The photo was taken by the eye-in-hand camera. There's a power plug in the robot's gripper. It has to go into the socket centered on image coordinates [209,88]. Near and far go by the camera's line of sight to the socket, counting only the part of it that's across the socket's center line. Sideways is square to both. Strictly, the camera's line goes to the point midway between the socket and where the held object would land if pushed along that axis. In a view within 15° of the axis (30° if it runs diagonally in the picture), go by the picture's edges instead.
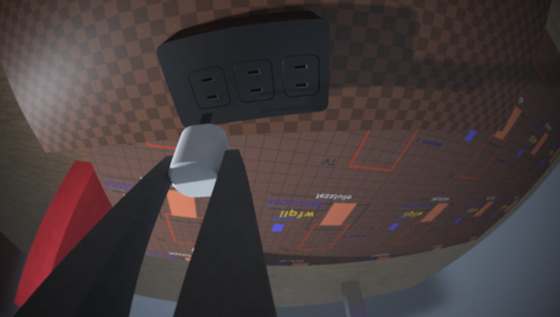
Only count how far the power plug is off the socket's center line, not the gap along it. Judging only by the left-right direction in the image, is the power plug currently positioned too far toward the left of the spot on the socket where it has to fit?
No
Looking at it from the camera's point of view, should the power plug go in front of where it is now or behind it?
front
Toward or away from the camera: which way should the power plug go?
Toward the camera
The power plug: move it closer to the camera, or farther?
Closer
